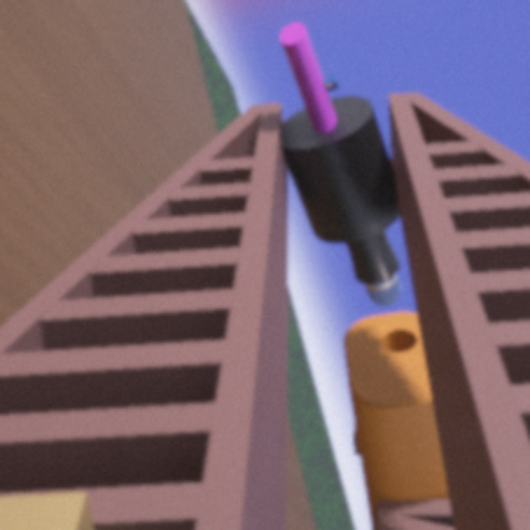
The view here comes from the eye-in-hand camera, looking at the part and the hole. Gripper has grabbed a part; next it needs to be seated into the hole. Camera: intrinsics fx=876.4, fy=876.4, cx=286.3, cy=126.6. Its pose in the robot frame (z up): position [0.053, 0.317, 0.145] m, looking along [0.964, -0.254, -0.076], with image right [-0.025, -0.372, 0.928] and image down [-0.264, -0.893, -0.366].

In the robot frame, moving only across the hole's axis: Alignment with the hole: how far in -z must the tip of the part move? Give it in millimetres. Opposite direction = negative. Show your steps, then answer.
Move right ≈ 1.1 mm, along [-0.08, -0.23, 0.97]
Move away from the camera ≈ -0.8 mm, along [0.98, 0.14, 0.12]
z: 1.1 × 0.97 + -0.8 × 0.12 = 1.0 mm
Answer: -1.0

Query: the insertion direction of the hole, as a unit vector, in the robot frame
[0.17, -0.96, -0.22]

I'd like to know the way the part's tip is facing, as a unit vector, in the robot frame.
[0.16, -0.99, -0.04]

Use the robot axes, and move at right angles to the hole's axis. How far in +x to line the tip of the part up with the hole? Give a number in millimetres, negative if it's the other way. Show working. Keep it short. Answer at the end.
Move right ≈ 1.1 mm, along [-0.08, -0.23, 0.97]
Move away from the camera ≈ -0.8 mm, along [0.98, 0.14, 0.12]
x: 1.1 × -0.08 + -0.8 × 0.98 = -0.9 mm
Answer: -0.9

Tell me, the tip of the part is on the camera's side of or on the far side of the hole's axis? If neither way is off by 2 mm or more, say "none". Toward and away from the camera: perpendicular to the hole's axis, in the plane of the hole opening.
none

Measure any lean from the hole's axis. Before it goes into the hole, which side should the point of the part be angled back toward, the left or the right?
It should be angled back toward the left.

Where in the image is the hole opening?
(399, 340)

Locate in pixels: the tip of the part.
(387, 297)

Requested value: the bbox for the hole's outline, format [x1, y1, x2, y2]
[382, 329, 417, 352]

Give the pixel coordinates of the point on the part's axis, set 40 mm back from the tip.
(306, 72)

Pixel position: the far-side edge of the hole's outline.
(398, 329)

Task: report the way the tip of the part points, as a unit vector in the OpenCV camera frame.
[0.32, 0.85, 0.41]

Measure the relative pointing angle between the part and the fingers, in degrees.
89 degrees

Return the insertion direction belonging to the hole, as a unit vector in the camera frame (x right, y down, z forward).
[0.15, 0.89, 0.42]

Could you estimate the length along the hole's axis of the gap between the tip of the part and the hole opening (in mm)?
8.0 mm

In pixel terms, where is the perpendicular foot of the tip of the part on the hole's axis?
(394, 300)

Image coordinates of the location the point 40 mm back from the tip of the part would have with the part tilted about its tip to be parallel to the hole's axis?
(356, 60)

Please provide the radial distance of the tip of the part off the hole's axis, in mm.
1.3 mm
